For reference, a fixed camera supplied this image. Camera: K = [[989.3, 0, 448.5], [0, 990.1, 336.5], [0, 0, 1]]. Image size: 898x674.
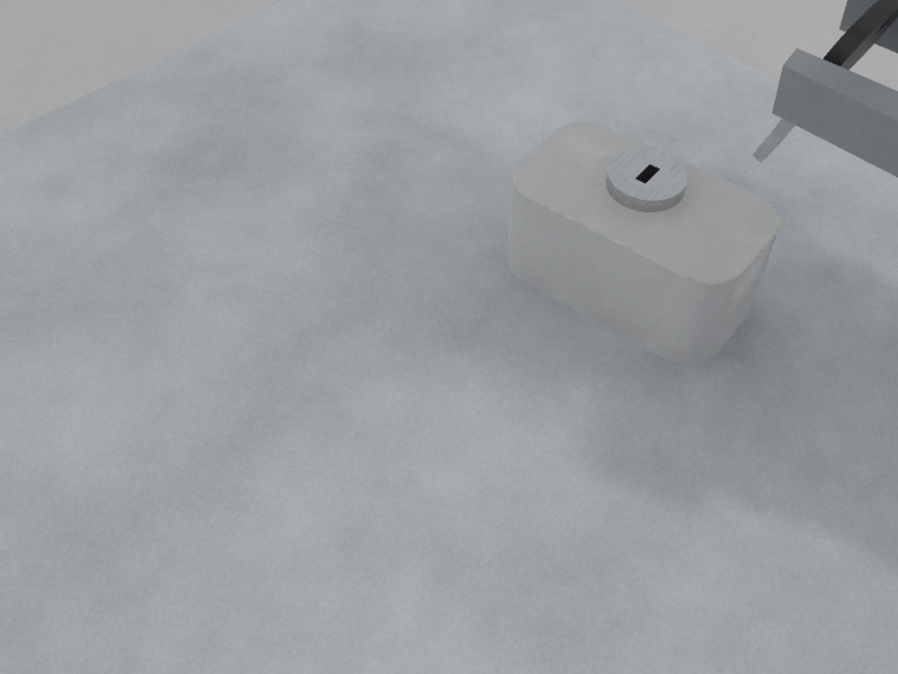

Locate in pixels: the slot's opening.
(647, 173)
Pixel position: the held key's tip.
(758, 156)
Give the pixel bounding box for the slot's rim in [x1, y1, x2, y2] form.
[634, 164, 660, 184]
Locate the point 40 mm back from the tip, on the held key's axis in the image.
(866, 30)
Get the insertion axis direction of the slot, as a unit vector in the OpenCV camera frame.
[0.00, 0.65, 0.76]
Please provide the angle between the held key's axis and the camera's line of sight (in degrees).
50 degrees
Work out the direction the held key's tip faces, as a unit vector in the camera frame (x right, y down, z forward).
[-0.26, 0.46, 0.85]
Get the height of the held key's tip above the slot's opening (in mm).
25 mm
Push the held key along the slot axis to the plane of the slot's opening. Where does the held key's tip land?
(734, 236)
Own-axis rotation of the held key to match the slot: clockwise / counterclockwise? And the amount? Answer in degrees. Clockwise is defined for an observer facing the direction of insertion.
counterclockwise, 5 degrees
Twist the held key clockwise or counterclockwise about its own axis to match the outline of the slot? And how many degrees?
counterclockwise, 5 degrees
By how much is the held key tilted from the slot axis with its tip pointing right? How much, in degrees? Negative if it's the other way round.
-18
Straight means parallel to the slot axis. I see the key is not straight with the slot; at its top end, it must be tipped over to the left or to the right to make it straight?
It must be tipped to the left.
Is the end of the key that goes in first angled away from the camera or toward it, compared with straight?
away
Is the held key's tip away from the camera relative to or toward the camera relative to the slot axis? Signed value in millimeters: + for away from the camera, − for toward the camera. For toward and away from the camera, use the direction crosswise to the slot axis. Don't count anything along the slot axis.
-17
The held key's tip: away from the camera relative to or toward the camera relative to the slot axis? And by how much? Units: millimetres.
toward, 17 mm
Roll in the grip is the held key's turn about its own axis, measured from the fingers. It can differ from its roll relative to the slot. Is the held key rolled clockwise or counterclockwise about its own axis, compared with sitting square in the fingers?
clockwise
